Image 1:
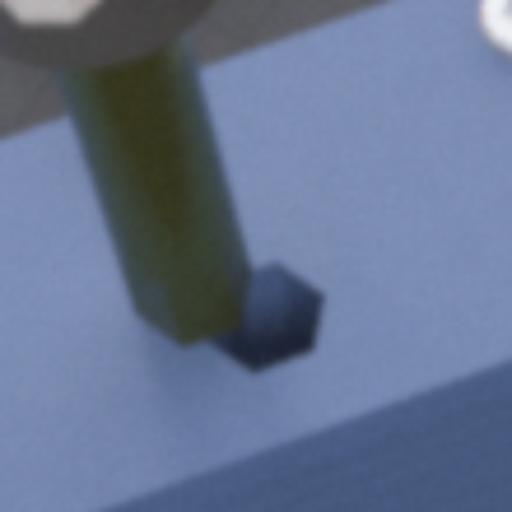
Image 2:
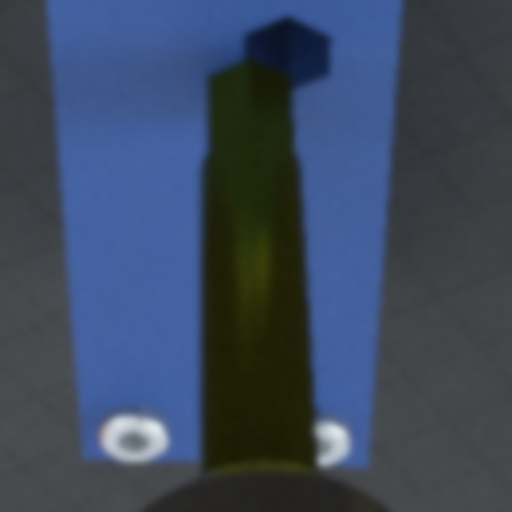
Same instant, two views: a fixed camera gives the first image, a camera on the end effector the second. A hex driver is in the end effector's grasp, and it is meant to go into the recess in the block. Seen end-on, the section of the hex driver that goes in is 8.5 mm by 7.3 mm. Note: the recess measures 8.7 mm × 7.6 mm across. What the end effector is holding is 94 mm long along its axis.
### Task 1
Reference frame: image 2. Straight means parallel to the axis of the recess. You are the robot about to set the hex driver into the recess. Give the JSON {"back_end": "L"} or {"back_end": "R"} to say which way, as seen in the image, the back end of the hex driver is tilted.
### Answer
{"back_end": "R"}
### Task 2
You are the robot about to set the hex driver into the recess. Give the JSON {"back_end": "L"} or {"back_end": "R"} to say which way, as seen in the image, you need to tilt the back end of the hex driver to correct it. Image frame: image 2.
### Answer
{"back_end": "L"}
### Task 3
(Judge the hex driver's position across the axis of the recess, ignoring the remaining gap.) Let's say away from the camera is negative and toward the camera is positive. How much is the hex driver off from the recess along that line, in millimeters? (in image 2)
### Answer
-3.9 mm
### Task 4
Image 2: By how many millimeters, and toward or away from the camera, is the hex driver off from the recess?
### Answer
3.9 mm away from the camera.
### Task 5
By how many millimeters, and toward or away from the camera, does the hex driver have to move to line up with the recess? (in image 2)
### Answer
3.9 mm toward the camera.
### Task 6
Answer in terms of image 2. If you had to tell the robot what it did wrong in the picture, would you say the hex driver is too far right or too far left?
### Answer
I'd say it's too far left.
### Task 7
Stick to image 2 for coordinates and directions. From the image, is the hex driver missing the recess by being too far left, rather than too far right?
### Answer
Yes
